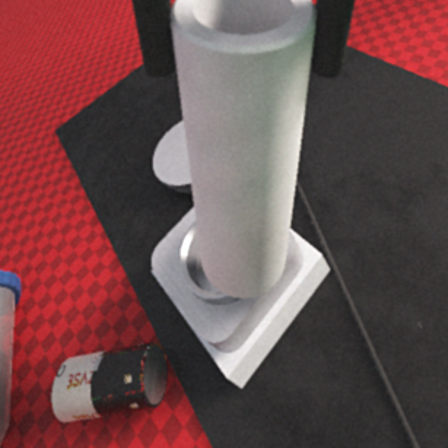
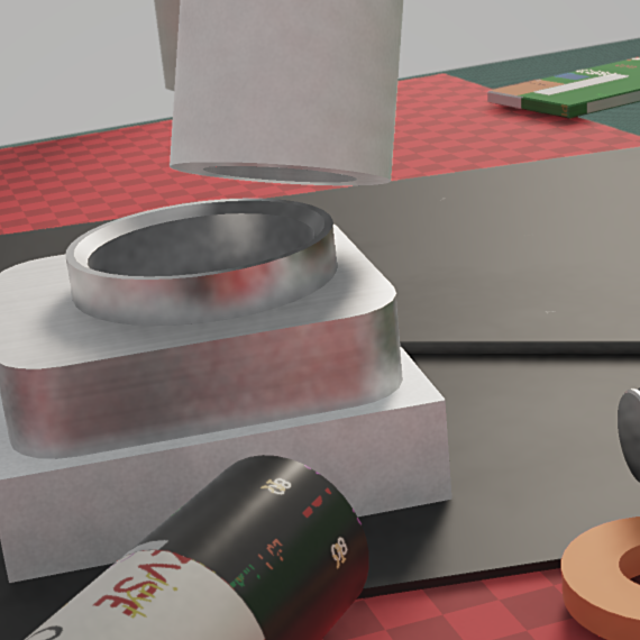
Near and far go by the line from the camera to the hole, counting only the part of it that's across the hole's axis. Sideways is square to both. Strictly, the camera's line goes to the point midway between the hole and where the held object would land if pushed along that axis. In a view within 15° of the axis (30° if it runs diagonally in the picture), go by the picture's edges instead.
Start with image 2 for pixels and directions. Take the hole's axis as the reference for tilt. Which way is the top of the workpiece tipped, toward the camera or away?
away
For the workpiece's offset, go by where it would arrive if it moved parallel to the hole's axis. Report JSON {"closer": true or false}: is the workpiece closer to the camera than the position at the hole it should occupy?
{"closer": false}
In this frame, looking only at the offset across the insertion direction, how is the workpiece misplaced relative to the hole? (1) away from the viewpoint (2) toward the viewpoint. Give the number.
1
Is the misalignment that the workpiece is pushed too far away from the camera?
Yes
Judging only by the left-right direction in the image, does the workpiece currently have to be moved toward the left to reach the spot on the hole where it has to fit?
Yes
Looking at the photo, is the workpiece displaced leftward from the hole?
No
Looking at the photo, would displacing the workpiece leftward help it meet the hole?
Yes
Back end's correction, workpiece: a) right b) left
b
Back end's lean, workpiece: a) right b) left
a
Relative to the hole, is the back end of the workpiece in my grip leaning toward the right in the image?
Yes
